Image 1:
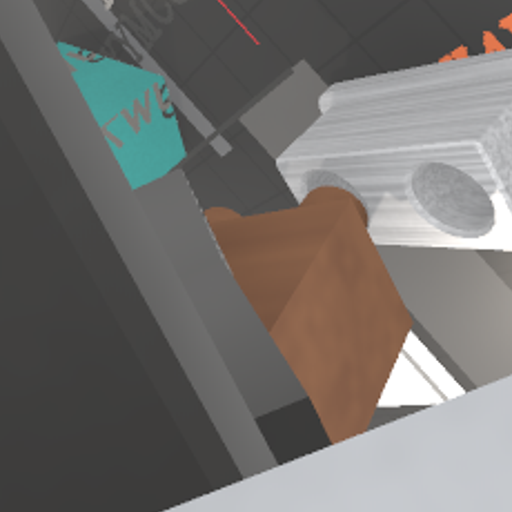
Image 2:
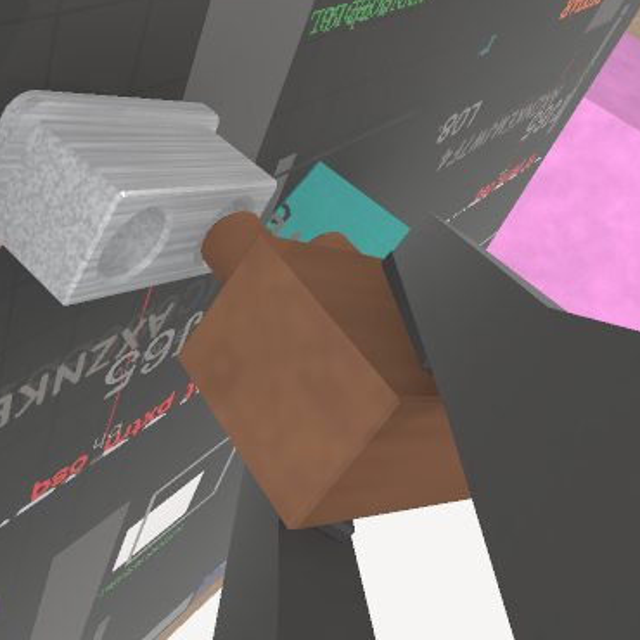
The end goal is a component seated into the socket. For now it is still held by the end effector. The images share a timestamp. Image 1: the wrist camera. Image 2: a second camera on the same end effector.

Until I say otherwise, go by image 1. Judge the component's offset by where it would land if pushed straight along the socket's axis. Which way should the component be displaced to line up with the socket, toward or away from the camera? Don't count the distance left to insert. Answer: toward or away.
toward
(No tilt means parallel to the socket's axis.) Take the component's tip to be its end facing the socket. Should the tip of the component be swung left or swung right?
It should be swung right.
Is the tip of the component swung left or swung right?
It's swung left.
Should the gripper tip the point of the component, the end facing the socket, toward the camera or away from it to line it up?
Toward the camera
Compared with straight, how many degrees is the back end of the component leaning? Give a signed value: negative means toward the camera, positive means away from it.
-16.3°
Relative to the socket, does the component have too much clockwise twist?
Yes.
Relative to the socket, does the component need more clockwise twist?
No.
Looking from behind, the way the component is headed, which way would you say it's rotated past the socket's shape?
Clockwise.
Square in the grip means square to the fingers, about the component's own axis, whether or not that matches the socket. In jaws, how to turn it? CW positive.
+3.6°
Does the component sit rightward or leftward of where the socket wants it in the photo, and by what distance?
Leftward, 7.7 mm
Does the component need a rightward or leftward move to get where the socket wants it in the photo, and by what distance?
Rightward, 7.7 mm
